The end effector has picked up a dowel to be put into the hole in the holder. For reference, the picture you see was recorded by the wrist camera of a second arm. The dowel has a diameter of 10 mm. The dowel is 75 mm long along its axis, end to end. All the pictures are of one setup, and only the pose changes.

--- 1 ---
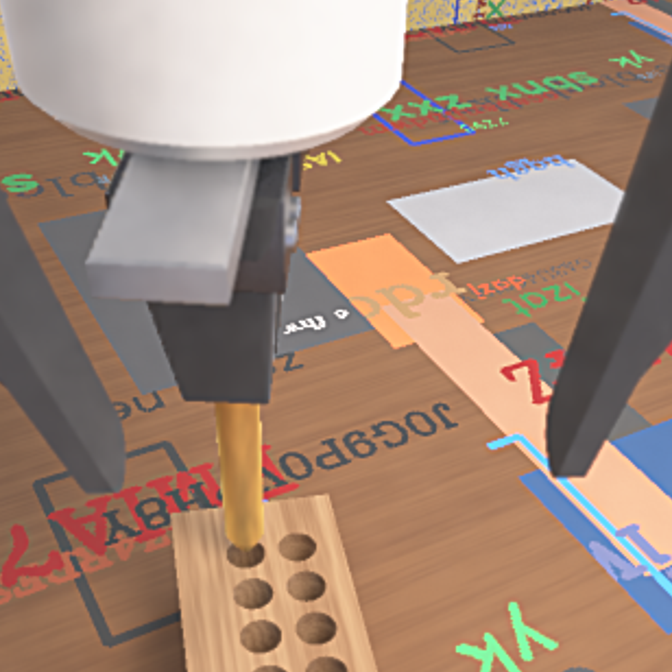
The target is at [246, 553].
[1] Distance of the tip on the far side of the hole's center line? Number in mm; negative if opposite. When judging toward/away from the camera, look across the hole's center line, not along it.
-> 0.0

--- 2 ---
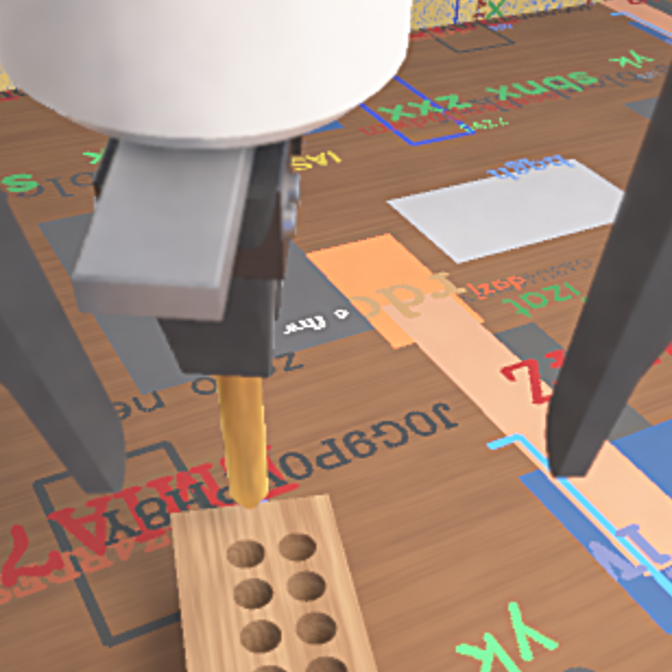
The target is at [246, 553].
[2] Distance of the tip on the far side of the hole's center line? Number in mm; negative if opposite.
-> 6.8

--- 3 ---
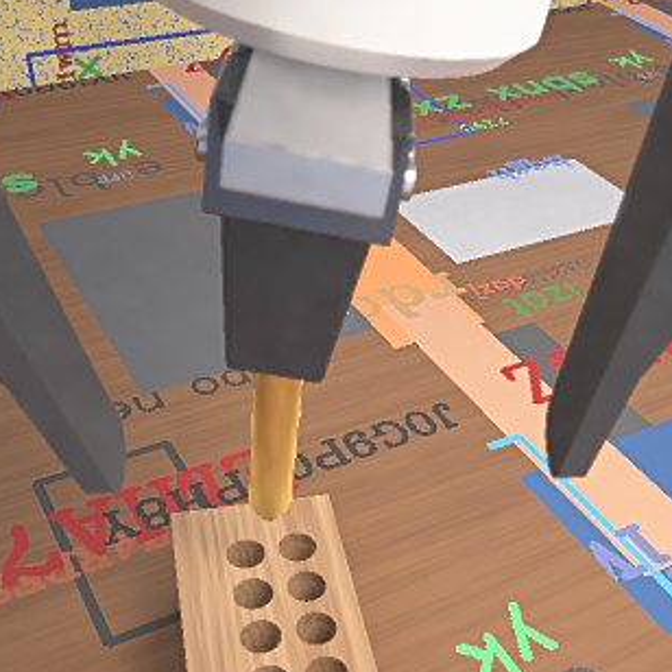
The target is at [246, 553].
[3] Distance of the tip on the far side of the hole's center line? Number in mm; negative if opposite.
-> -5.9

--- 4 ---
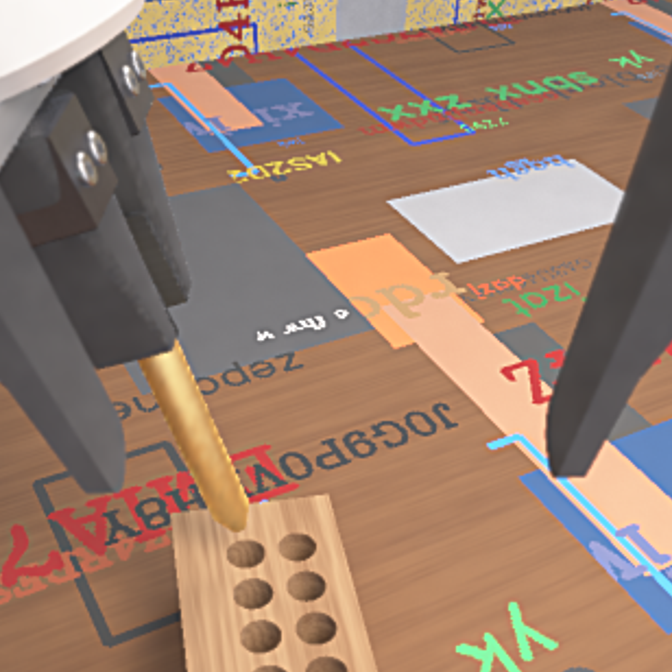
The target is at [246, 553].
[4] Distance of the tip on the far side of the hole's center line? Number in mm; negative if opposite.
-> 0.3

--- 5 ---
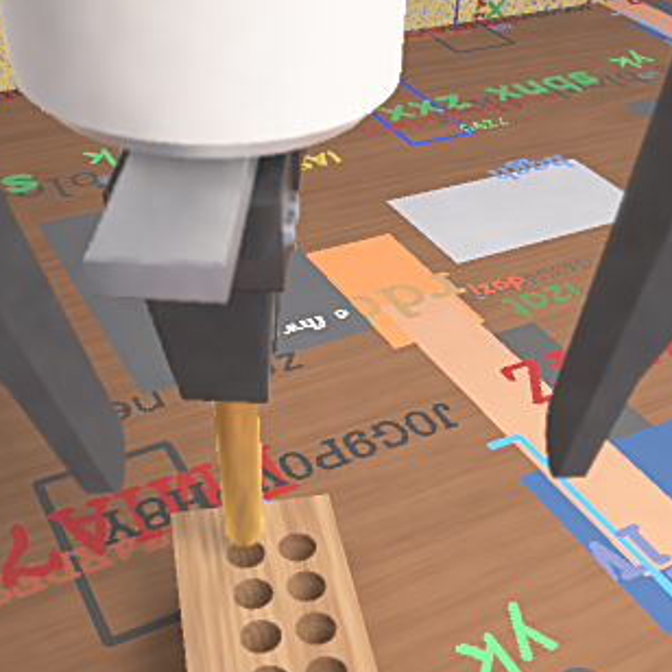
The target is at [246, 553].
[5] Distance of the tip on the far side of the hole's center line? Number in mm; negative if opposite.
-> 0.0
